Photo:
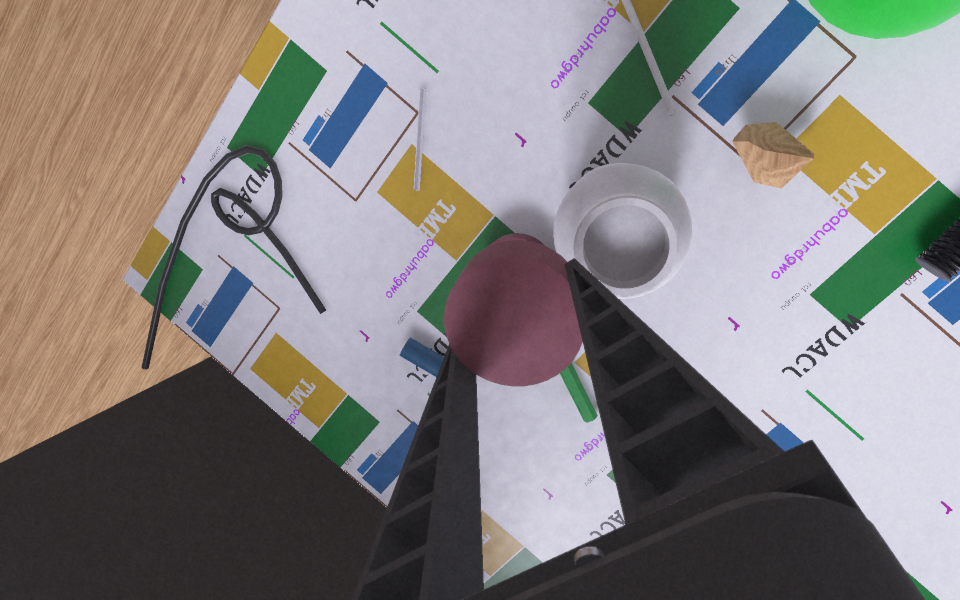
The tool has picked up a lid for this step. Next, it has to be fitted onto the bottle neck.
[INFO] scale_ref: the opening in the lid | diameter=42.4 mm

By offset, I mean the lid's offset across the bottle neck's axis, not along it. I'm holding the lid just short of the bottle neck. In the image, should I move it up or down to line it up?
up
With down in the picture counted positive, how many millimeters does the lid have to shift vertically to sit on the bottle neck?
-17 mm
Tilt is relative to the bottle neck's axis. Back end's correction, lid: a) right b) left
b
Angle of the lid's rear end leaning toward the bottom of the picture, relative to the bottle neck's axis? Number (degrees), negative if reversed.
7
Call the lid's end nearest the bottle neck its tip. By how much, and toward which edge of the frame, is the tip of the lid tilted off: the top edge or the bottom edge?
7° toward the top edge
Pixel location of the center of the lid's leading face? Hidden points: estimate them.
(518, 302)
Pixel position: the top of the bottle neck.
(625, 247)
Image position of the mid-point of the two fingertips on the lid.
(517, 310)
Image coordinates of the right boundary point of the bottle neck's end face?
(676, 249)
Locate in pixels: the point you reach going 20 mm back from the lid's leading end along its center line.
(513, 324)
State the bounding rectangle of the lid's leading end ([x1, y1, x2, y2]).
[455, 240, 583, 359]
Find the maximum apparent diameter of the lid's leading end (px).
129 px
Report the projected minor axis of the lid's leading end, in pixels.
118 px
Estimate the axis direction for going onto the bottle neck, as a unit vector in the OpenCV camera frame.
[0.21, -0.24, 0.95]
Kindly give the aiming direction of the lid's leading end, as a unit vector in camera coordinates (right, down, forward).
[0.15, -0.36, 0.92]
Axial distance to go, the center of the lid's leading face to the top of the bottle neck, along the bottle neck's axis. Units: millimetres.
Can't tell exactly from nearly end-on: roughly 14 to 37 mm. A look from the side would settle it.
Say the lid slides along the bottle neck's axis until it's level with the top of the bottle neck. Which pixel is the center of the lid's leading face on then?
(528, 285)
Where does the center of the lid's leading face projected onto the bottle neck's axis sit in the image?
(629, 260)
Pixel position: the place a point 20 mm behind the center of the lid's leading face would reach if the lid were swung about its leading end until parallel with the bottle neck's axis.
(510, 317)
